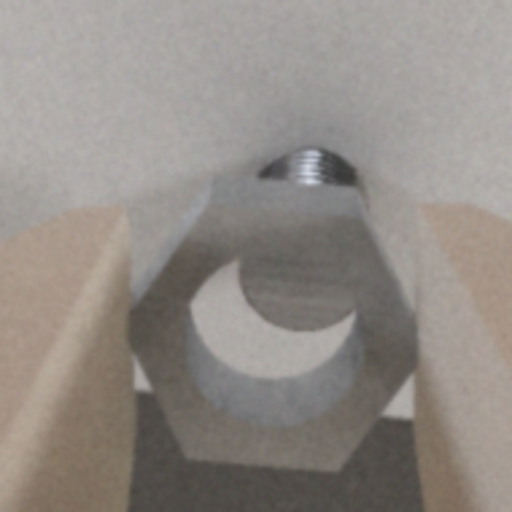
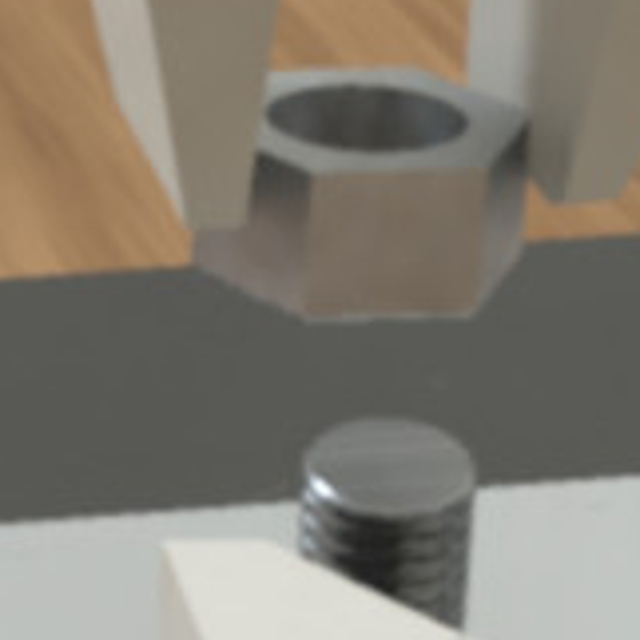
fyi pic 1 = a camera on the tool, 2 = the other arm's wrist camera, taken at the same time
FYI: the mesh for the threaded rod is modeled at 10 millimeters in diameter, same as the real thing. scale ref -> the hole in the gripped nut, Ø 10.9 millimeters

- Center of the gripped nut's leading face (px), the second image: x=356, y=262
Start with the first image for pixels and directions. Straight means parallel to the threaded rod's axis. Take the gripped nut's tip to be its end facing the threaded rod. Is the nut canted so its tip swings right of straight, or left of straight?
Left
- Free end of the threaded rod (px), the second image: x=389, y=462
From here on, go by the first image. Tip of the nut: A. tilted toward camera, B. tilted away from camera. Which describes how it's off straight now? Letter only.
B
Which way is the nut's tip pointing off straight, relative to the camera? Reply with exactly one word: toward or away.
away
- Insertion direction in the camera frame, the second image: [0.04, 0.85, 0.53]
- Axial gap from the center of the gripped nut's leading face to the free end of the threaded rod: 11.5 mm
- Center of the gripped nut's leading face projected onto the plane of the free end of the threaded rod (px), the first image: x=281, y=234
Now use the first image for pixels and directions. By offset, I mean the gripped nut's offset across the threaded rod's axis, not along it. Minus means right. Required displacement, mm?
-1.8 mm
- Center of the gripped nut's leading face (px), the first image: x=273, y=298
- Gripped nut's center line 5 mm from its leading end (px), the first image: x=273, y=322
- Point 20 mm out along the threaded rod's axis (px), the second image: x=409, y=148
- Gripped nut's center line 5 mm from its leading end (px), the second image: x=362, y=178
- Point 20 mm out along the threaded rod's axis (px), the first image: x=291, y=402
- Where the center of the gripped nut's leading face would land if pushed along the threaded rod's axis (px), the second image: x=347, y=436
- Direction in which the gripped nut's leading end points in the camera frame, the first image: [0.02, -0.17, 0.99]
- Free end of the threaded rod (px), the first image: x=303, y=273
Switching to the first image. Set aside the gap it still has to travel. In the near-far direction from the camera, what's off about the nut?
It's too near the camera.
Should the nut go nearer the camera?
No
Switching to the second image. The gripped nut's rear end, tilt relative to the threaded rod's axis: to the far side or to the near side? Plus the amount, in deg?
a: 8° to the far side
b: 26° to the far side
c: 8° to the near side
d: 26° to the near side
a
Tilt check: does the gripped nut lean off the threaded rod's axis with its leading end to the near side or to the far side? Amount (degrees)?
Near side, 8°
